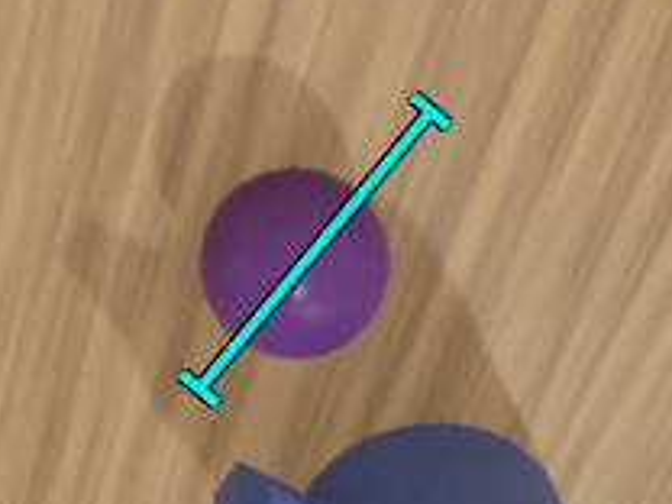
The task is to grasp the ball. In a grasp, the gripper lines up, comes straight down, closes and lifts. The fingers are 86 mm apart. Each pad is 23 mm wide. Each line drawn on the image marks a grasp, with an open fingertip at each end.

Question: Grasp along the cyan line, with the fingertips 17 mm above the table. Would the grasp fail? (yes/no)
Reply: no
